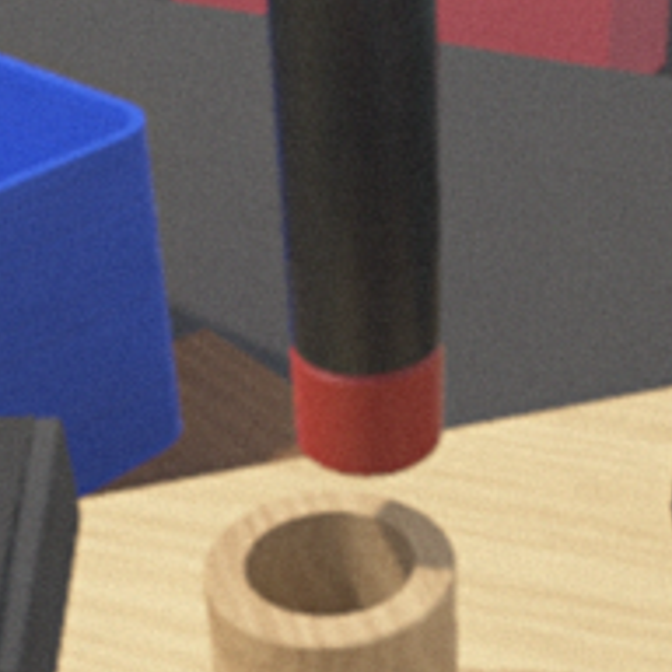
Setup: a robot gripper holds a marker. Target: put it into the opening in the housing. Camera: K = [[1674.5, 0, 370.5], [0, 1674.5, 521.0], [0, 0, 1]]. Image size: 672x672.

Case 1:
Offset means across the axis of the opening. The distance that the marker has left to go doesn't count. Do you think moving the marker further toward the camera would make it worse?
No
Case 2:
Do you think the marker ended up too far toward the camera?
No
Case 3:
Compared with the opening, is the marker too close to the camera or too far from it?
Too far
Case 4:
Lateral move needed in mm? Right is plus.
-5.1 mm
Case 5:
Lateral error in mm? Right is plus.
5.1 mm
